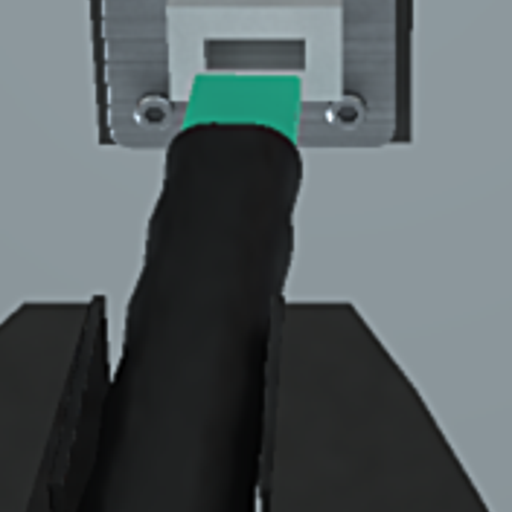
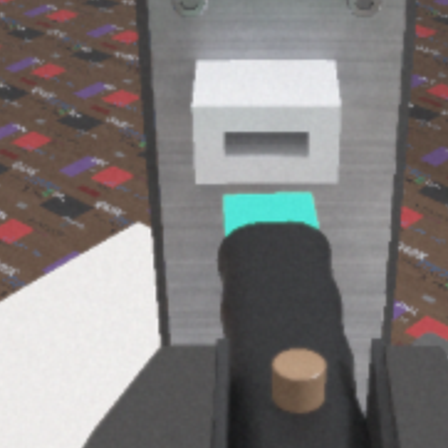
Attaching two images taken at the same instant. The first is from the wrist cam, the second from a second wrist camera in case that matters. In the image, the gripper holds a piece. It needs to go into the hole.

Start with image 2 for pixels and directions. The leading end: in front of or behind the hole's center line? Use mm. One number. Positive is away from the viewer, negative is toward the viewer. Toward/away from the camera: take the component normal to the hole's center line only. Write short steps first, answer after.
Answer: Image 2: leading end at [267, 205], hole at [266, 145]
Image 1: leading end at [248, 88], hole at [255, 55]
Let g be the gap along the axis, d the offset away from image 2's camera, and s the offset to the right in image 2
s ≈ 0.0 mm
In image 2 it looks 7.3 mm out along the axis: 0.47 g + 0.88 d = 7.3
In image 1 it looks 3.3 mm out along the axis: 0.48 g - 0.87 d + 0.1 s = 3.3
Solving: g = 11.1 mm, d = 2.3 mm
So: 2.3

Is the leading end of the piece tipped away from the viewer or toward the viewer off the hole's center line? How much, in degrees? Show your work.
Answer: If it were straight, the piece would be seen about 31° from end-on
It's seen about 28° from end-on
Its back end leans 31 - 28 = 3° toward the viewer, so its leading end points away from the viewer
So: Away, 3°

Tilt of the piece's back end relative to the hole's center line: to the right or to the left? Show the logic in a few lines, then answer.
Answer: Leading end at [267, 205]
30 mm back along its center line: [285, 346]
If it were straight, that would be at [269, 361]
The difference has a component of 16.9 px to the right
At about 10.15 px/mm, that's 16.9 / 10.15 = 1.7 mm
Its back end leans asin(1.7 / 30) = 3° that way, so its leading end points to the left
So: Right

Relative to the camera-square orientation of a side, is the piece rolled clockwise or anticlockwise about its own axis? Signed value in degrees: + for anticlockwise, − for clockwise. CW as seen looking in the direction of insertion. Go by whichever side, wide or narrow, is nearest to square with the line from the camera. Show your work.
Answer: Across its leading end, its midline runs from [225, 207] to [308, 204]
Square to the camera, that would run from [226, 211] to [308, 200]
So it's rolled about 6° clockwise
So: -6

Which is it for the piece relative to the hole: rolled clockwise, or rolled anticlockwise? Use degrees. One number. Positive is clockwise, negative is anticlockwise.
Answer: 0
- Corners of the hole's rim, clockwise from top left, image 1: [203, 39], [305, 39], [306, 70], [204, 70]
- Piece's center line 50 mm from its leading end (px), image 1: [176, 472]
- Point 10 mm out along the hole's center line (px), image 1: [250, 103]
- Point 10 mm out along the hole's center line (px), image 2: [266, 184]
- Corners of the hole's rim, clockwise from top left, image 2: [223, 132], [309, 132], [309, 157], [224, 158]
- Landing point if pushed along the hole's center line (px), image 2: [267, 160]
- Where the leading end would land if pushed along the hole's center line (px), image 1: [253, 35]
